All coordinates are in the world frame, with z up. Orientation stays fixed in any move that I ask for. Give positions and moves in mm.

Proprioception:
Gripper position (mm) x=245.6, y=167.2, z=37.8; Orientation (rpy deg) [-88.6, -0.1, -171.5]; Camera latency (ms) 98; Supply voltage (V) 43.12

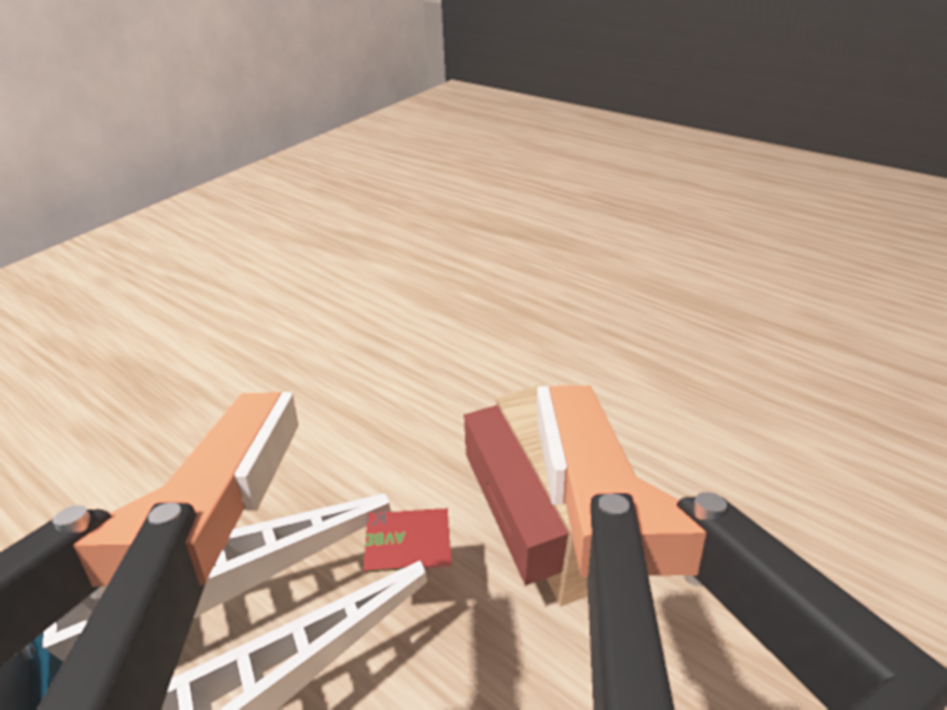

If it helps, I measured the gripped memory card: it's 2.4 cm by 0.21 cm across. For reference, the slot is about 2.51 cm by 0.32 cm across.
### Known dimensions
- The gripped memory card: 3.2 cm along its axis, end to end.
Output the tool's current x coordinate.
245.6 mm
